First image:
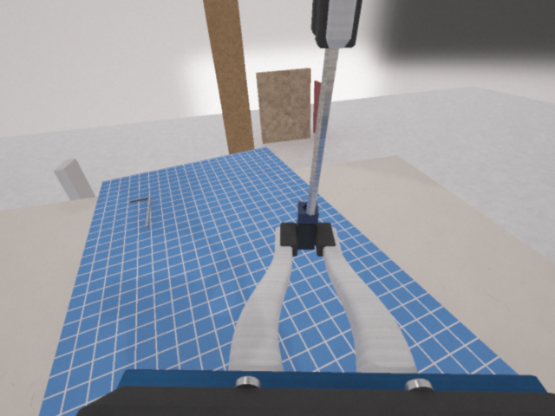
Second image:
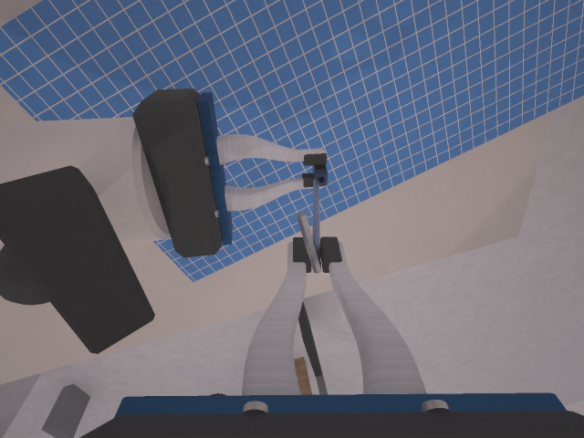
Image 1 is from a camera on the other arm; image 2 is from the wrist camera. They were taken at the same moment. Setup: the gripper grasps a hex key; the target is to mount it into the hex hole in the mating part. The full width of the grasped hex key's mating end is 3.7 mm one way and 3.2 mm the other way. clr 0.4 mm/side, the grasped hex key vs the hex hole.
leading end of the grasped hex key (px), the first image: (310, 212)
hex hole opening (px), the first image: (308, 207)
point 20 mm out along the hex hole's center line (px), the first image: (311, 165)
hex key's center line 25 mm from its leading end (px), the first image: (317, 161)
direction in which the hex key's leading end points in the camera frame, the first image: [0.00, 0.68, 0.74]
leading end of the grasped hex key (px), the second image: (316, 181)
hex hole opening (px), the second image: (321, 179)
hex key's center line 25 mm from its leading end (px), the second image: (316, 202)
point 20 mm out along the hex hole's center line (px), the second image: (324, 196)
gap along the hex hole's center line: 0.3 mm
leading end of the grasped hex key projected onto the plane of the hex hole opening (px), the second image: (316, 180)
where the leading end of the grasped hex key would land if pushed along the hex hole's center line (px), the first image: (310, 212)
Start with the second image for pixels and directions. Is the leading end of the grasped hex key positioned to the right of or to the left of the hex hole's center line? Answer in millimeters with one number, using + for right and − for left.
-3.2
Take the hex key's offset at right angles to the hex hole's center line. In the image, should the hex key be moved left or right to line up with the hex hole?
Right
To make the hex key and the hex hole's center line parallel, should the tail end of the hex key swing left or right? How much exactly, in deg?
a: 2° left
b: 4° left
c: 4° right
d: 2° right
c
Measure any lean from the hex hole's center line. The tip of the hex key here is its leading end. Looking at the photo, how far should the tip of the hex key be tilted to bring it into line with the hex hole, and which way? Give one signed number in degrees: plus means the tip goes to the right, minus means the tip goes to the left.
-4°
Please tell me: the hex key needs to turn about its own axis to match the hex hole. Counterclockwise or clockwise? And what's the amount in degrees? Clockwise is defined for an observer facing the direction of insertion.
Unclear from this view: somewhere between 33° clockwise and 3° counterclockwise. A closer look or another angle would help.
